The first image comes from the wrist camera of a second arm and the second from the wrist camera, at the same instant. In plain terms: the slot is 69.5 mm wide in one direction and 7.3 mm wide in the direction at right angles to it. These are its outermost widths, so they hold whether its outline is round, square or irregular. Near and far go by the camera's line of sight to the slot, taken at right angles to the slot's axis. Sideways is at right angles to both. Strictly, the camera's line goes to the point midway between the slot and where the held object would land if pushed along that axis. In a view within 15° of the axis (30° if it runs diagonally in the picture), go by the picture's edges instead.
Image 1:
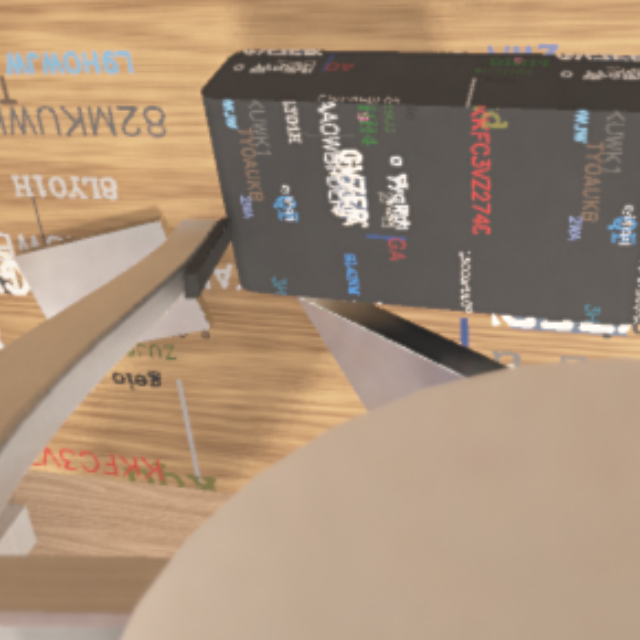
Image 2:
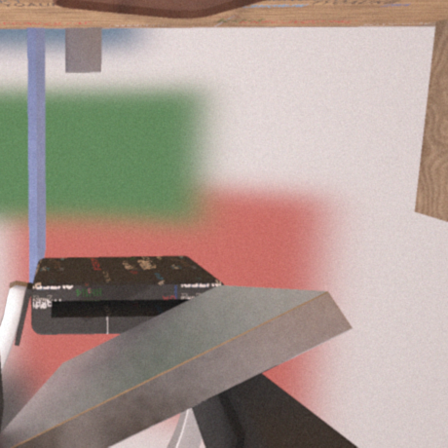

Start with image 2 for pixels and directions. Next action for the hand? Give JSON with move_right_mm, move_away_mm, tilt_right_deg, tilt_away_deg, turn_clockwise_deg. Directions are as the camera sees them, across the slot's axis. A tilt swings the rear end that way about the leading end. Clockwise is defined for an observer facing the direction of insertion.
{"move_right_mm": 0.0, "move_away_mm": -5.0, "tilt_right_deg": 2, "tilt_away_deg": 18, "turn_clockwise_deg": 26}

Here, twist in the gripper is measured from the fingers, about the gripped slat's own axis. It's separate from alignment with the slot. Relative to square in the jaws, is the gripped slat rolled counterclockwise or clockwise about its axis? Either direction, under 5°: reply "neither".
Counterclockwise

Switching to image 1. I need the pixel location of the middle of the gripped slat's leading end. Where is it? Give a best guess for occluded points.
x=417, y=338

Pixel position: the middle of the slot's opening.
x=426, y=276

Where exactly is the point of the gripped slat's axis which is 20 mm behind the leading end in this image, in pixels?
x=438, y=383

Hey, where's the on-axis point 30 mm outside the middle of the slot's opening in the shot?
x=432, y=376

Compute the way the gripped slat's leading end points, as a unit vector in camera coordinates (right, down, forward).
[-0.30, -0.68, -0.66]

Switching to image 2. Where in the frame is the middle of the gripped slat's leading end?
x=144, y=332

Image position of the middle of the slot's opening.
x=132, y=308

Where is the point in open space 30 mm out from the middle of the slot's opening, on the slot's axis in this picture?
x=147, y=338

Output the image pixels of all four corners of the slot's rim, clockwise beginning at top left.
x=50, y=300, x=214, y=298, x=215, y=315, x=51, y=317

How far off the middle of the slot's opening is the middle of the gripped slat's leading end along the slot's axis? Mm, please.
14 mm

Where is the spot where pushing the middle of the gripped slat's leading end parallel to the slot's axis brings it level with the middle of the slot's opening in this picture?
x=137, y=318

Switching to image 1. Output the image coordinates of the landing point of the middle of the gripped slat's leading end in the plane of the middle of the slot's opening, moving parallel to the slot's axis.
x=413, y=289

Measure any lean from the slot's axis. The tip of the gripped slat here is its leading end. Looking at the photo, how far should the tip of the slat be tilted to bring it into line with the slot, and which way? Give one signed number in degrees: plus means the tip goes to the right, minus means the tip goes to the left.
12.3°

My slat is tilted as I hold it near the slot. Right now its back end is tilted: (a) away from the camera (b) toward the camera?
a
